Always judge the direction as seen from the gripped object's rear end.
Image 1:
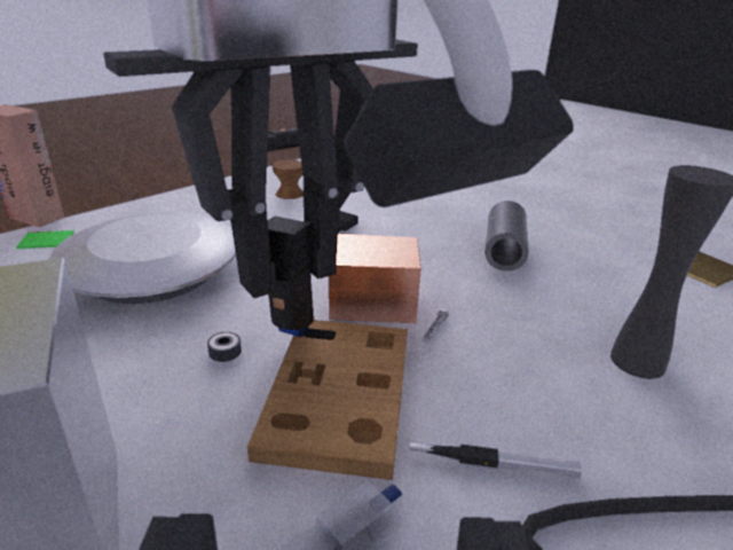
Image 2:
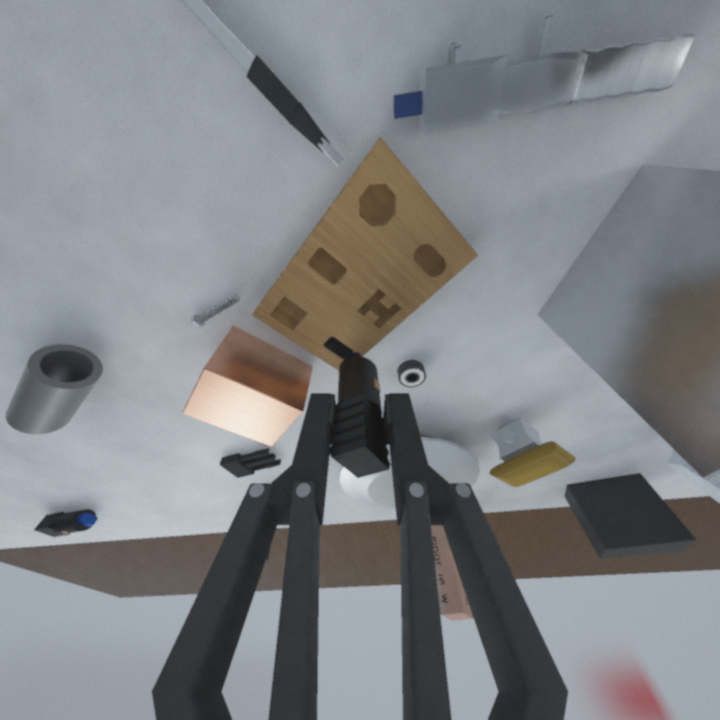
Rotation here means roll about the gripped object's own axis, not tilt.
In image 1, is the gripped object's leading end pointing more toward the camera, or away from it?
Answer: away
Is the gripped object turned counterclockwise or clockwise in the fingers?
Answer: counterclockwise
